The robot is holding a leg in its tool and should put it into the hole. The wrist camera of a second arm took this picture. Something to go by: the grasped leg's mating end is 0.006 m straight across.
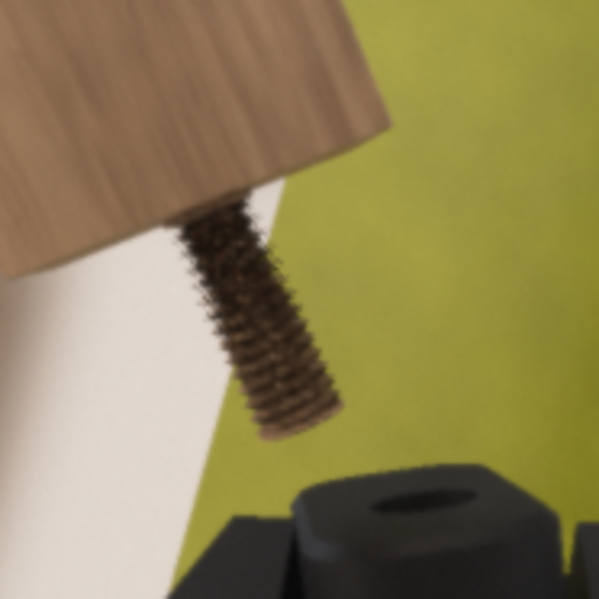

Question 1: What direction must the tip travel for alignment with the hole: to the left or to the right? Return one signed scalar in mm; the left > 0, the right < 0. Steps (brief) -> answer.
Tip at (303, 423), hole at (424, 501)
Gap along the axis ≈ 5.8 mm
Pushed straight in, it lands at (316, 512)
Its miss has a component of 107.8 px to the left
Scale that way ≈ 15.66 px/mm
Offset = 107.8 / 15.66 = 6.9 mm
Answer: -6.9
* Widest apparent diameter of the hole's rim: 111 px
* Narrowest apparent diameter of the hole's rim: 20 px
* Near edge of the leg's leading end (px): (303, 432)
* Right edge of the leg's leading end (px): (345, 405)
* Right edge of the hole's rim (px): (478, 493)
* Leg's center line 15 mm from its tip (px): (199, 191)
